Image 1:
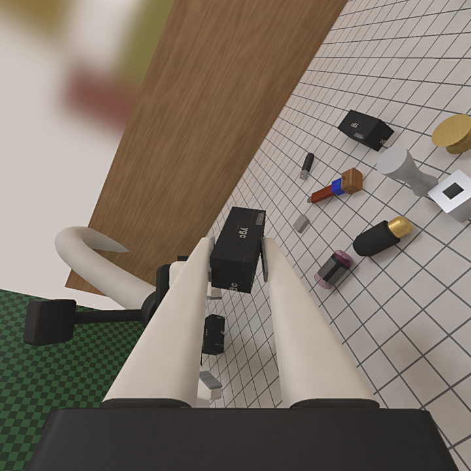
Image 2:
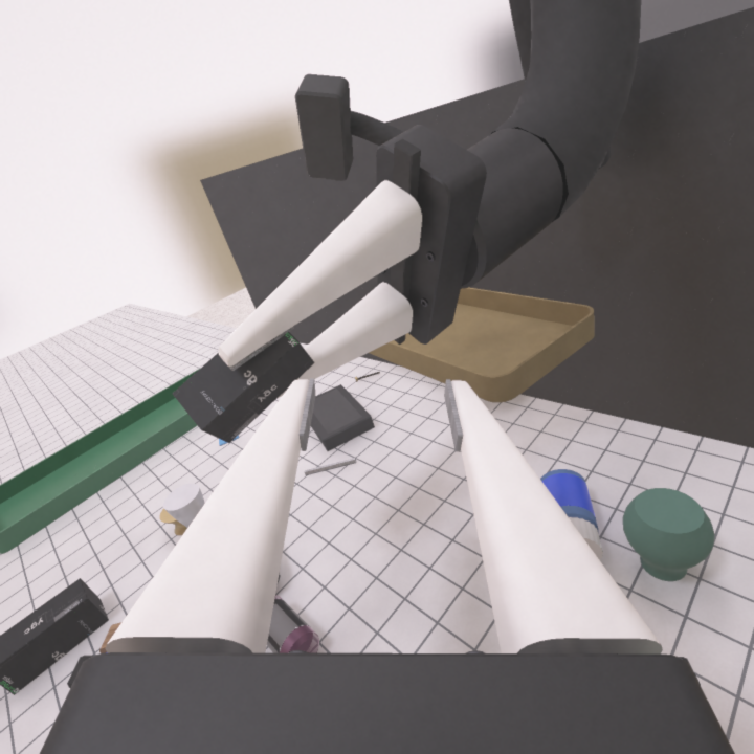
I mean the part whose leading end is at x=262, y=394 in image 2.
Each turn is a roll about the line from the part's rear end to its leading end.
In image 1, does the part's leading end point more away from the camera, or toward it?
Away
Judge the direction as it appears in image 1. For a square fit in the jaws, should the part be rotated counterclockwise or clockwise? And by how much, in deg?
13° counterclockwise
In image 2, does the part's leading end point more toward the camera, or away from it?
Toward
